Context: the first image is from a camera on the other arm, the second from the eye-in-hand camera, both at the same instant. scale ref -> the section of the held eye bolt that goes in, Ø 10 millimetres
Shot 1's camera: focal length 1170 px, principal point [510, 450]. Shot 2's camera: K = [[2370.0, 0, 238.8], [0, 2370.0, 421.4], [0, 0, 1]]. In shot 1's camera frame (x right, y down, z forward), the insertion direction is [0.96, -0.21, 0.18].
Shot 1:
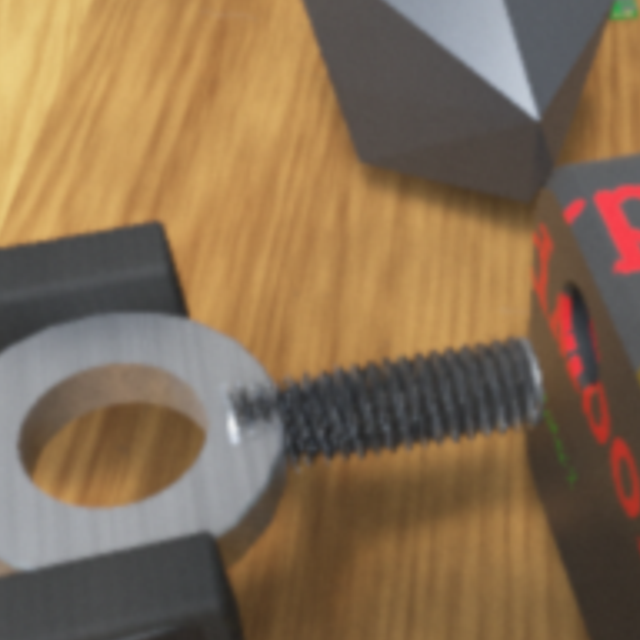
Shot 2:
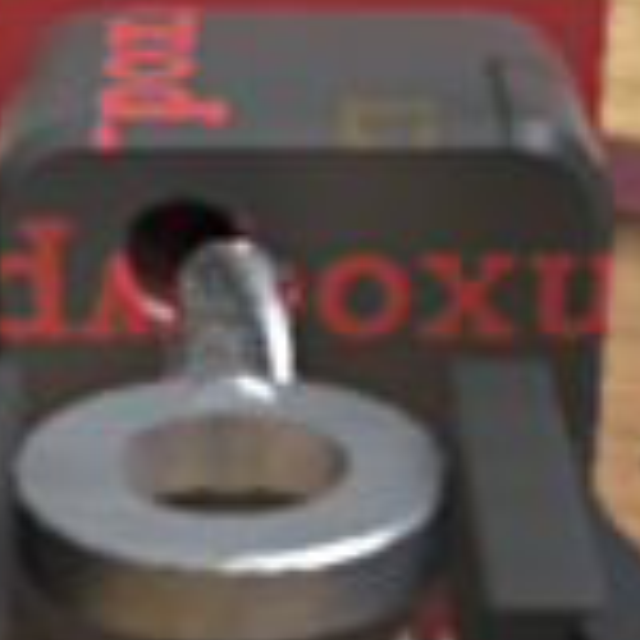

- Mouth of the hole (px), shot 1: [579, 338]
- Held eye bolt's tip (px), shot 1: [530, 382]
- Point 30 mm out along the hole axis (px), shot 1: [295, 394]
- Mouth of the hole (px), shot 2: [184, 259]
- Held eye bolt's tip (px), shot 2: [232, 292]
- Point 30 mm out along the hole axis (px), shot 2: [177, 413]
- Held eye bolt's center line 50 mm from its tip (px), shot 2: [230, 562]
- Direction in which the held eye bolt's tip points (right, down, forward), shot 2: [0.00, -0.41, 0.91]
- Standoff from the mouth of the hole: 6.6 mm
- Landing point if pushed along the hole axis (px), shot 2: [232, 261]
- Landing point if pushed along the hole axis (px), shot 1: [591, 369]
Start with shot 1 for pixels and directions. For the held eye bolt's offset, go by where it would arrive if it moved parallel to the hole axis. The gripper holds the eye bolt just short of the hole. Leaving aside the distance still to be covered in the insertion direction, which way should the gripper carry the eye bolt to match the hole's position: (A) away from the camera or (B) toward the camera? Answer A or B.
A
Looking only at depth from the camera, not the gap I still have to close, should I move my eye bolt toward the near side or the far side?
Toward the far side.
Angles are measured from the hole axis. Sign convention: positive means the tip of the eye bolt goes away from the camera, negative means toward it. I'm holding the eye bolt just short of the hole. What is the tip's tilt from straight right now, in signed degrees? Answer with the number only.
2
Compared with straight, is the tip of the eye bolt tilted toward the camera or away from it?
The tip is tilted 2° away from the camera.
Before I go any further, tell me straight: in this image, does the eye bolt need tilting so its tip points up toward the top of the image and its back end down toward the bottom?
Yes
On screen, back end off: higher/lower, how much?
Higher, 2°
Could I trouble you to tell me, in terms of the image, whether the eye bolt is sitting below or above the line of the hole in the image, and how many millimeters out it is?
Below, 3.5 mm
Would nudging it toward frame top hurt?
No
